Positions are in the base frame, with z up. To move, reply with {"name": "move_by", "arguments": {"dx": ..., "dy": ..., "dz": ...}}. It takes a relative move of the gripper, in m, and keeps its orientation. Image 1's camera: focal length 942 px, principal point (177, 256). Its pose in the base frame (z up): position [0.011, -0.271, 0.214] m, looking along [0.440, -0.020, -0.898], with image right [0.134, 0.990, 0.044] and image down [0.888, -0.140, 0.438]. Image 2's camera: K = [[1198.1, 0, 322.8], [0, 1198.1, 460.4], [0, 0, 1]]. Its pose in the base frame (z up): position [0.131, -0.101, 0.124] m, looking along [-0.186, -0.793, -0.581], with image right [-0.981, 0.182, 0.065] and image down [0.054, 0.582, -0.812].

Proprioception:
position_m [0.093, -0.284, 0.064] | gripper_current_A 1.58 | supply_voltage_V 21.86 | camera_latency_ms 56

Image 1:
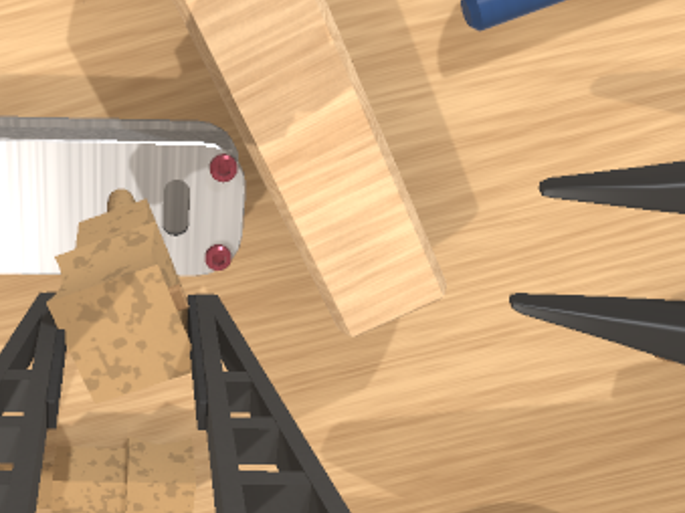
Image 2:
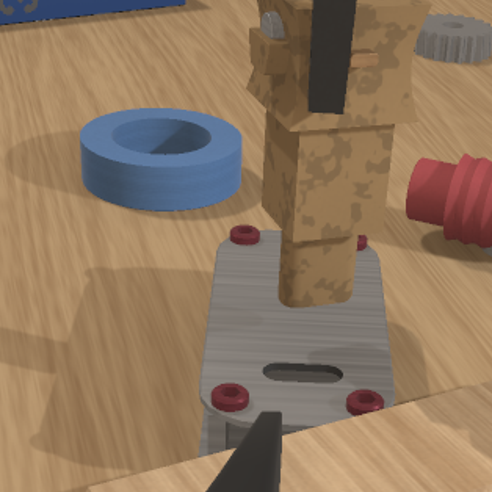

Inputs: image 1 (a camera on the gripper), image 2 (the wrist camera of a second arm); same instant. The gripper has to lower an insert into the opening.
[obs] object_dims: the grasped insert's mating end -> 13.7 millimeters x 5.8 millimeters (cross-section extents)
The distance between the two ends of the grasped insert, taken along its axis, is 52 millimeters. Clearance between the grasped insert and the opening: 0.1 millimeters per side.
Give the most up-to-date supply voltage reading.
21.86 V
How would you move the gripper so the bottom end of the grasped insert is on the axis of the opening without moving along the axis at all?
{"name": "move_by", "arguments": {"dx": 0.004, "dy": 0.011, "dz": 0.000}}
